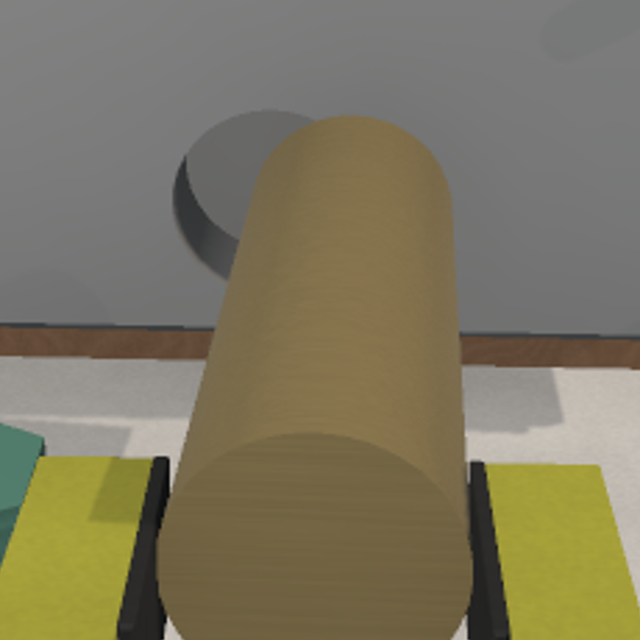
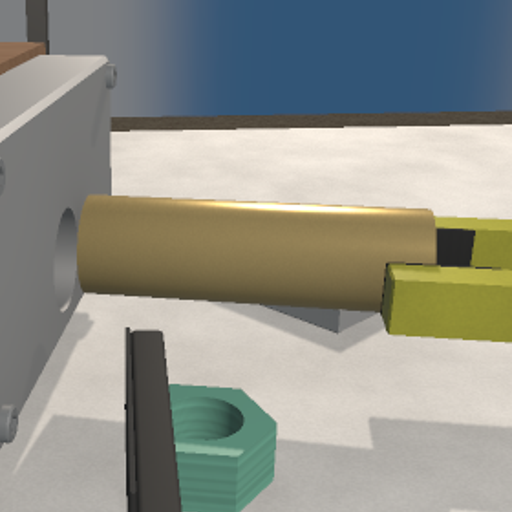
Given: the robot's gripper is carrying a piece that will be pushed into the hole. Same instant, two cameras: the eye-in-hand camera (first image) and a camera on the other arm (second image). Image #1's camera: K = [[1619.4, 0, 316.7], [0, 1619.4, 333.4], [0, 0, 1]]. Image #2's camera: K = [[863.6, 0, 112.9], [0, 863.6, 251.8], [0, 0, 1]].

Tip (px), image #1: [351, 212]
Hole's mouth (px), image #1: [271, 206]
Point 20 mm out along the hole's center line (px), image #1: [262, 268]
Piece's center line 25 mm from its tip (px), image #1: [342, 293]
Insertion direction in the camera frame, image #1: [0.03, -0.42, 0.91]
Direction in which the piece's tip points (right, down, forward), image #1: [0.06, -0.42, 0.91]
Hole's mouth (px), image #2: [66, 259]
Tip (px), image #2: [88, 243]
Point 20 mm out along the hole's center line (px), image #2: [149, 264]
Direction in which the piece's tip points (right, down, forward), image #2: [-0.98, -0.05, 0.19]
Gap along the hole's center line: 3.5 mm
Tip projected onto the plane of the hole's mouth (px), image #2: [75, 243]
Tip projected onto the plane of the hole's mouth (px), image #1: [351, 202]
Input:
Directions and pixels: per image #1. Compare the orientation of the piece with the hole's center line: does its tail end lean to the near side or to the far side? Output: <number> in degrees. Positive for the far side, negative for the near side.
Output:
0
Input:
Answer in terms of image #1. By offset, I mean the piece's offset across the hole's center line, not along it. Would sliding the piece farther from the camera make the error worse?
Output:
No
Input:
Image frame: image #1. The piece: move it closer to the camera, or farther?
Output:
Farther
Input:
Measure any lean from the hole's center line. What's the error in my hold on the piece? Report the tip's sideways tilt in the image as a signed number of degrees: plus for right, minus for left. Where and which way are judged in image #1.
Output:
2°
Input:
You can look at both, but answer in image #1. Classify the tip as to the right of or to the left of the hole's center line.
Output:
Right
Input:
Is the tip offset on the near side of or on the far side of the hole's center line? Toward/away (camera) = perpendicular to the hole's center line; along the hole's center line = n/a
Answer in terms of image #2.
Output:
Far side
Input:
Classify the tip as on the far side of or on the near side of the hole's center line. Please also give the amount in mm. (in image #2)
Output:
Far side, 9.1 mm
